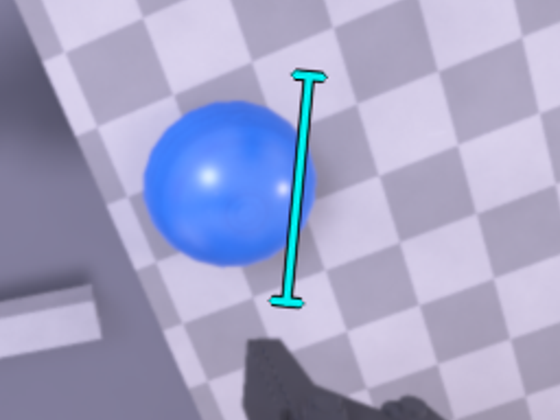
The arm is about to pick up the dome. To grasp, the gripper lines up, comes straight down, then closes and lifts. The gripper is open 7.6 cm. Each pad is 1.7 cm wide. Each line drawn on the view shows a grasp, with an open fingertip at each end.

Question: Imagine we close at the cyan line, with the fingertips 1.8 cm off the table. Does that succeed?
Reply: No.
